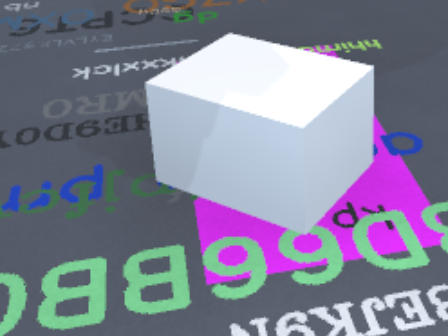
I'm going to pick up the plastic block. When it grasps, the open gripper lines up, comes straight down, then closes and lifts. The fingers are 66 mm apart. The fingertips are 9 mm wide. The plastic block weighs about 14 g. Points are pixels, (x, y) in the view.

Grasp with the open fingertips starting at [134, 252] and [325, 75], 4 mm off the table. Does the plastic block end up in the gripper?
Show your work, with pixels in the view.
Way in: clear.
The fingers overlap it by 16 mm from their tips.
Width at the pads: 24 mm
Once gripped, the pads press on it head-on.
Weight: about 14 g
Center of mass: [263, 124], 4 mm horizontally from the middle of where it's gripped
The pads can hold that.
Answer: Yes
